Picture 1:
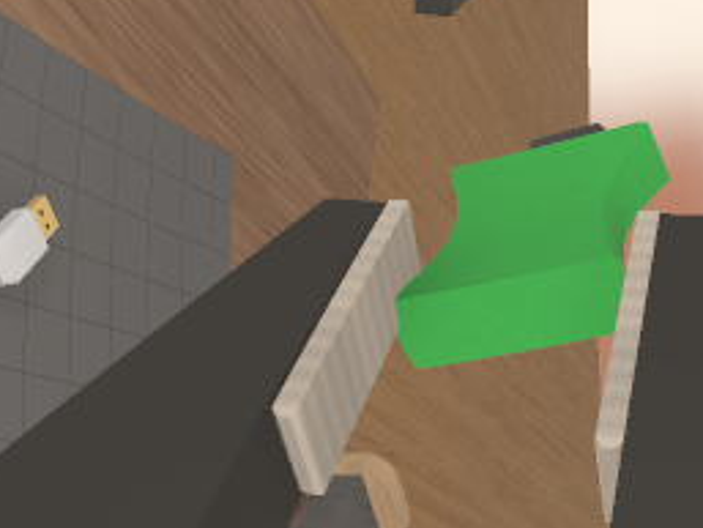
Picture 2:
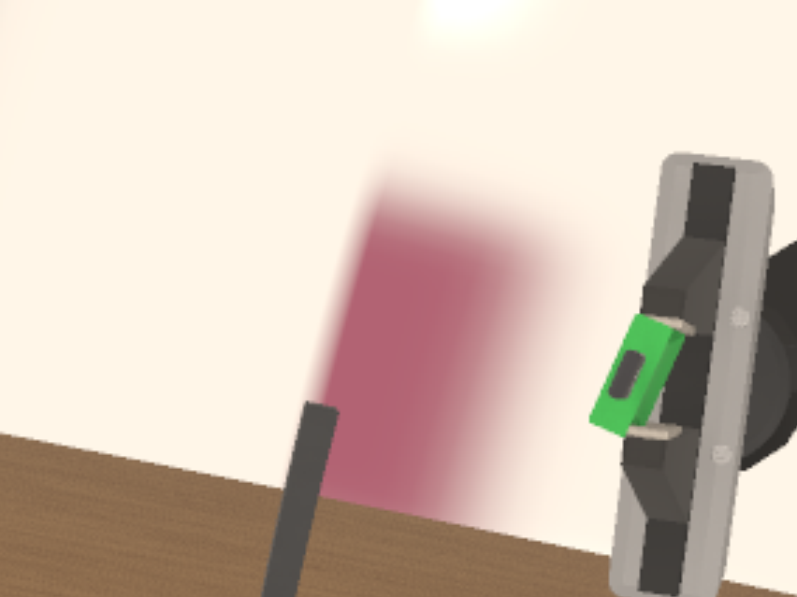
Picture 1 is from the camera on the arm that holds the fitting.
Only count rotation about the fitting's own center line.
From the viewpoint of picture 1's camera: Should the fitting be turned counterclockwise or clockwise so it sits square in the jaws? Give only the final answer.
Clockwise

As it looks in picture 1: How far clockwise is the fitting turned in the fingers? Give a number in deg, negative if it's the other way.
-16.9

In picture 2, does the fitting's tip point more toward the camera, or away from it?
Toward

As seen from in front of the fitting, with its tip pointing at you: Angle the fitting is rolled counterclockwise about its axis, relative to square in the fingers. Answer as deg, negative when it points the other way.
-16.9
